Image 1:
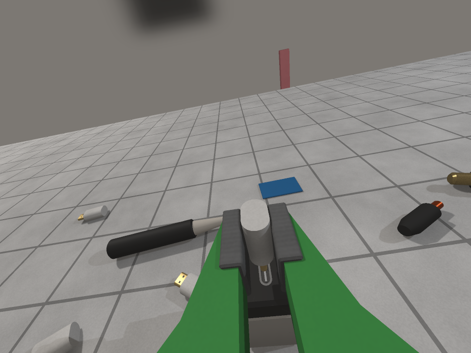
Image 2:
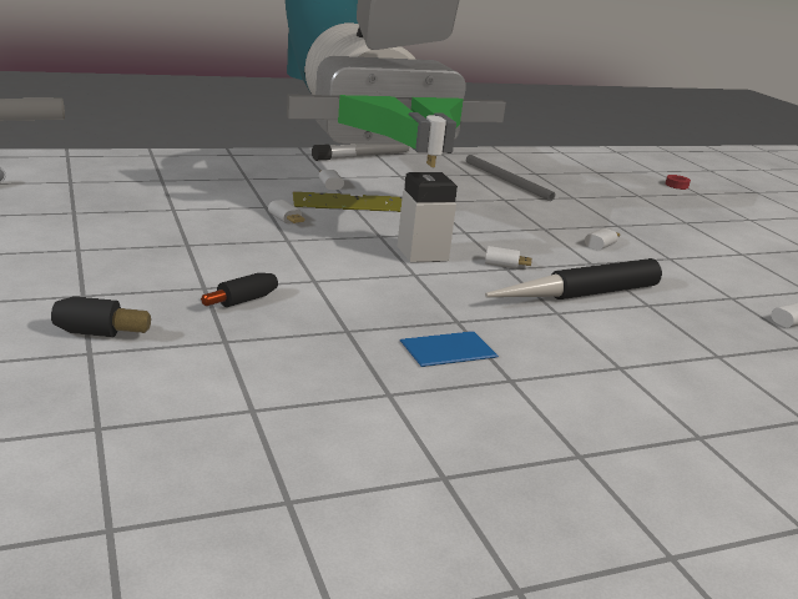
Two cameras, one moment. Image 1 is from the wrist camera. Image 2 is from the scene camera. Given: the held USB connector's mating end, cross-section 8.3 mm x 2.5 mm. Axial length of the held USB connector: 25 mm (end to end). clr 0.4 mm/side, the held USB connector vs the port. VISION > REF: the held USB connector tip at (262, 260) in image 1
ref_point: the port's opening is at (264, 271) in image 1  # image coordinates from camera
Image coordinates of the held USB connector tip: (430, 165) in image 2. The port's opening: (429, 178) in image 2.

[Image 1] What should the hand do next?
It's lined up and straight, so push it straight in.
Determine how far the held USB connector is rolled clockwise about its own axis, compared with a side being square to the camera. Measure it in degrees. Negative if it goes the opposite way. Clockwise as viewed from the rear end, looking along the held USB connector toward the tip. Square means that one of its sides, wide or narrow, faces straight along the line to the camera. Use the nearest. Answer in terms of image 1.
3
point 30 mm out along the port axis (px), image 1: (255, 218)
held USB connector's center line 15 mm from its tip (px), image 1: (258, 234)
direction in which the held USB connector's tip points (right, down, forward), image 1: [0.18, 0.81, 0.55]
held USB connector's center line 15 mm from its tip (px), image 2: (434, 137)
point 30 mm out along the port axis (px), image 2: (435, 121)
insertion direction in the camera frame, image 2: [-0.10, 0.90, 0.42]
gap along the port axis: 7 mm
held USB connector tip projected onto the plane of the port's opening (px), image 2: (429, 178)
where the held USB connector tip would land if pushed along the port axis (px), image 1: (264, 270)
